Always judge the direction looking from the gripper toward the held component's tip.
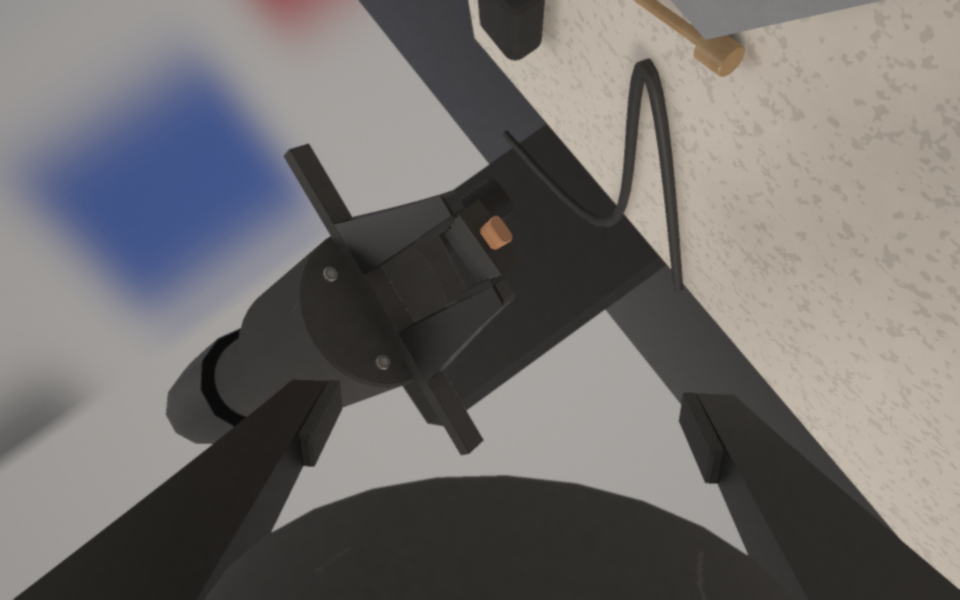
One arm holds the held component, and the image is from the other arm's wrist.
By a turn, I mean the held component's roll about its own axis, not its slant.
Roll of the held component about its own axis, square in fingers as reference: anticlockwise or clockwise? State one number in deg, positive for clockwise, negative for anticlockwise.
+5
